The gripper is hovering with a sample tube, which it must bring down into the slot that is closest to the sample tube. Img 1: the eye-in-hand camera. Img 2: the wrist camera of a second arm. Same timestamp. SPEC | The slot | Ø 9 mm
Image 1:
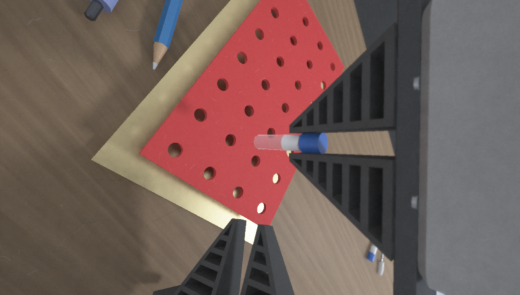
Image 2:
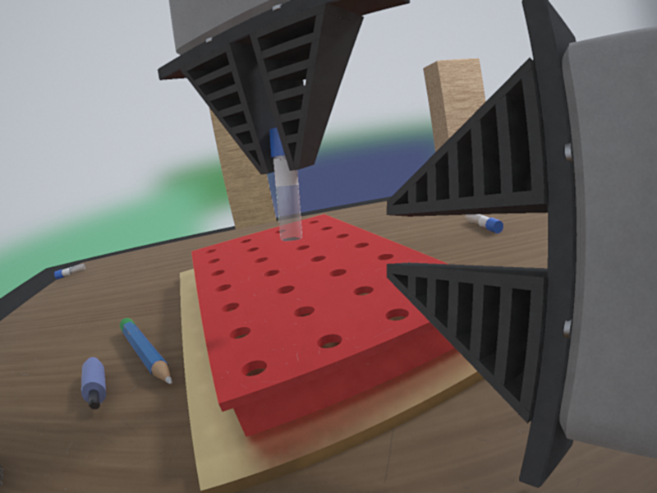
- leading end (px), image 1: (258, 141)
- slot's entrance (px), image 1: (230, 140)
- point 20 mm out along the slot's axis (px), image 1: (246, 139)
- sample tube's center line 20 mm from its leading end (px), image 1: (284, 142)
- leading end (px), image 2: (291, 239)
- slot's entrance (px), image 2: (303, 311)
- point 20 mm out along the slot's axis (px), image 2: (293, 267)
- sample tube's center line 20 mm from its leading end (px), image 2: (287, 187)
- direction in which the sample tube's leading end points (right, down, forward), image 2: [0.07, 0.98, 0.18]
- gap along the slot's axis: 31 mm
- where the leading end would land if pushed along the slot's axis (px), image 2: (307, 311)
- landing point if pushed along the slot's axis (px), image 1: (231, 142)

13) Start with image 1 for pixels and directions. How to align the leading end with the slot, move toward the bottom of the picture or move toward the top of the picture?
up

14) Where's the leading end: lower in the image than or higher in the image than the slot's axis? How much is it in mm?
lower, 1 mm

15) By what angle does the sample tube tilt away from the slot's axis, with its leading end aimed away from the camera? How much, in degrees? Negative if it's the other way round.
-9.6

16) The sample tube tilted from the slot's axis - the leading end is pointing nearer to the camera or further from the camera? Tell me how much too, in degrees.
nearer, 9.6°

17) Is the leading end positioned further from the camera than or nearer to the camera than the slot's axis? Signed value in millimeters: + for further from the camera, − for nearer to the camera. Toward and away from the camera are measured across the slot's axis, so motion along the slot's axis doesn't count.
1

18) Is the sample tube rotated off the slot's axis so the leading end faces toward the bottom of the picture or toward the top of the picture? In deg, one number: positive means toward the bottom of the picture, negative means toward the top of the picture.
-1.2
